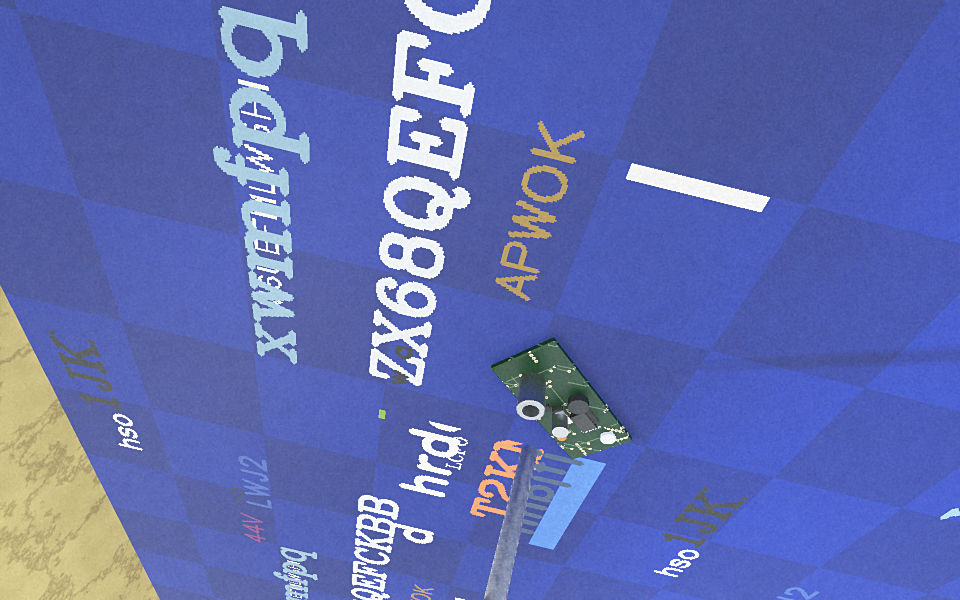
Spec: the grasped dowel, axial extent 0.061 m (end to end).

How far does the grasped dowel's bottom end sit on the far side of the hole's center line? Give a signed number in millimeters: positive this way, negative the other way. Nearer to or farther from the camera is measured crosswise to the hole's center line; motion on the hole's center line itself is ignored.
-3
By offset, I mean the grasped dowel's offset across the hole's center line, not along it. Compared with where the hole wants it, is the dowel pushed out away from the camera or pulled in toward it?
Pulled in
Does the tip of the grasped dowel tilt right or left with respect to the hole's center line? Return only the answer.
Right
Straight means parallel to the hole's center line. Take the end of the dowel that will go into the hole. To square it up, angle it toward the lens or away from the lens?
Toward the lens
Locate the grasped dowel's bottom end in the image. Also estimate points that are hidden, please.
(529, 450)
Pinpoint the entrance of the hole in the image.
(530, 411)
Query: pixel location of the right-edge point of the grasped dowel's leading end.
(537, 452)
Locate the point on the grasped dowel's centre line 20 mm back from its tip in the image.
(515, 511)
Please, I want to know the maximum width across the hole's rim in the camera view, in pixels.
18
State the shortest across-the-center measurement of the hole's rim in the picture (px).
12
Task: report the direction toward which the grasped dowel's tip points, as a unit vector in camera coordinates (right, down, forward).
[0.27, -0.54, 0.80]
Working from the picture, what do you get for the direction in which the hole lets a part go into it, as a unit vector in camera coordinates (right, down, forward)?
[0.13, -0.58, 0.81]
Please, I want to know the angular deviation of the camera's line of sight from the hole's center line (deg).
48
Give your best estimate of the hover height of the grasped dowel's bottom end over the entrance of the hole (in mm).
18
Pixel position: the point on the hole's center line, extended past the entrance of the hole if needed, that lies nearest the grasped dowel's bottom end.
(528, 456)
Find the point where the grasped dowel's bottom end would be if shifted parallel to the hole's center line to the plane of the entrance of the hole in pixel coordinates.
(531, 405)
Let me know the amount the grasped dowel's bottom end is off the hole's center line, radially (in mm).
3
